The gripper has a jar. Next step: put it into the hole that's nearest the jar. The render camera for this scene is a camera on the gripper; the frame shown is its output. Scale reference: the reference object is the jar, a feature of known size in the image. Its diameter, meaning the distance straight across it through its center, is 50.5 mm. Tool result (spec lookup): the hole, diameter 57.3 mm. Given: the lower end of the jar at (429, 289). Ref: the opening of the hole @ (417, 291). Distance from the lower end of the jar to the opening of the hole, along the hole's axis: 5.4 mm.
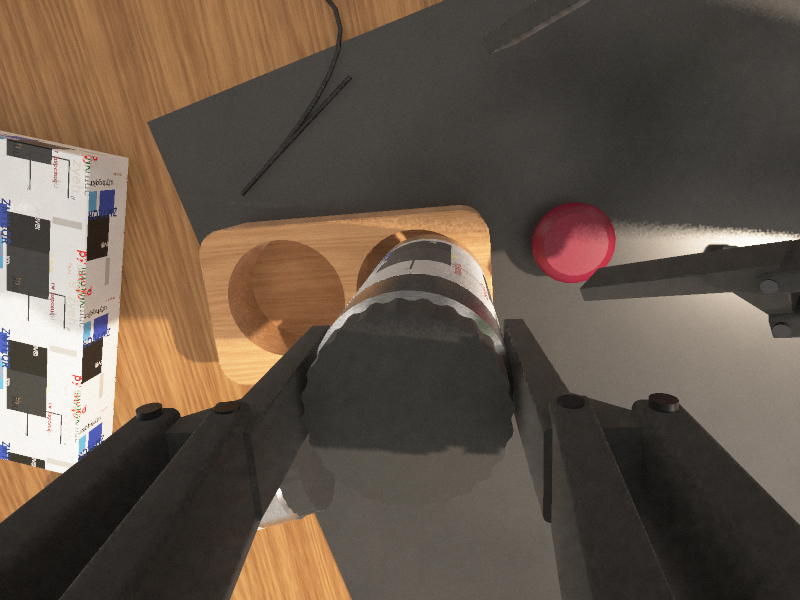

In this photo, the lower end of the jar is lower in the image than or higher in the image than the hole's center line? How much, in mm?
Higher, 2 mm
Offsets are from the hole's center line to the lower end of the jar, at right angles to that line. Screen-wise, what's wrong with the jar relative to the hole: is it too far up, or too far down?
It's too far up on the screen.
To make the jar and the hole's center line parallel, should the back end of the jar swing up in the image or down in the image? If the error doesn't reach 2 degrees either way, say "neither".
neither
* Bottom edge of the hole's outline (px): (416, 349)
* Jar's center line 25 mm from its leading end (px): (427, 303)
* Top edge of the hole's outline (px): (417, 229)
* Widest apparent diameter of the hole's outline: 123 px
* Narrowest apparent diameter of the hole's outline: 119 px
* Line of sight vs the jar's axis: 13.5 degrees
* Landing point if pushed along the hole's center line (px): (430, 286)
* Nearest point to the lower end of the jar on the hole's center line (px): (416, 293)
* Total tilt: 0.4 degrees
